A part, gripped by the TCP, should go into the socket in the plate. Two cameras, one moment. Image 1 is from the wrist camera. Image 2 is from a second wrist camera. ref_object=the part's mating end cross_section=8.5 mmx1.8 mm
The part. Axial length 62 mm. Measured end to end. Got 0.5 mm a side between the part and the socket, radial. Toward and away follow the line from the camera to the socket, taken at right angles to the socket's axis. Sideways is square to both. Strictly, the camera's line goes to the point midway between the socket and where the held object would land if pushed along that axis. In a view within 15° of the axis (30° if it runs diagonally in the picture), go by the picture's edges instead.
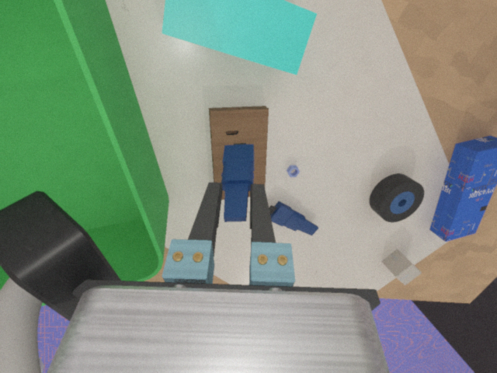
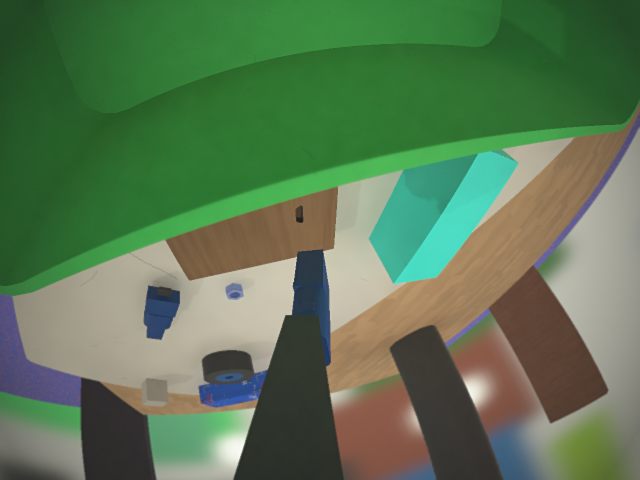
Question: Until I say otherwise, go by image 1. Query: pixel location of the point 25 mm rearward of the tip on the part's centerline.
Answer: (238, 169)

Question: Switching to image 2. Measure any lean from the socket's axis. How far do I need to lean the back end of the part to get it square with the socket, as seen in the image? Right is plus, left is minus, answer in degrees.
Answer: 14.2°

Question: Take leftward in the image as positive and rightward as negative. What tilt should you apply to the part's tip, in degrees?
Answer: 14.2°

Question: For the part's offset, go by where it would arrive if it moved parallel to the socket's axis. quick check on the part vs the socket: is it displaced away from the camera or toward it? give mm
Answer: away from the camera, 1 mm

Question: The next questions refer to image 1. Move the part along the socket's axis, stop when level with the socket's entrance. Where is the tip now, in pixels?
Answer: (234, 133)

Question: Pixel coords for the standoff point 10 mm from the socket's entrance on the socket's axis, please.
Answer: (234, 137)

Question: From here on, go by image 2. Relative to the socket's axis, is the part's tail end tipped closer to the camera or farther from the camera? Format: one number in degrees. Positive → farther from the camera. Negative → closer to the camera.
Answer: -16.5

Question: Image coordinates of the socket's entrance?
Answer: (299, 214)

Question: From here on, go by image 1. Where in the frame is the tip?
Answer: (240, 144)

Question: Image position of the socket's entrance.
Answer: (232, 133)

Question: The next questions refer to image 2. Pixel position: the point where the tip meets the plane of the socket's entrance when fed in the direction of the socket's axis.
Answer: (299, 217)

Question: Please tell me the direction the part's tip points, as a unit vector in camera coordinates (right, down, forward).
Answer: [0.01, -0.57, 0.82]

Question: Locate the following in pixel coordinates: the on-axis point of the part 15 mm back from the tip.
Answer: (313, 290)

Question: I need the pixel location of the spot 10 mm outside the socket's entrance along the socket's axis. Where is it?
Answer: (305, 231)

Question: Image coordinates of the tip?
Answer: (314, 260)

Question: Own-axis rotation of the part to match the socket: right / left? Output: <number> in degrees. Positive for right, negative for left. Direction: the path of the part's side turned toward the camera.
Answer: 6.2
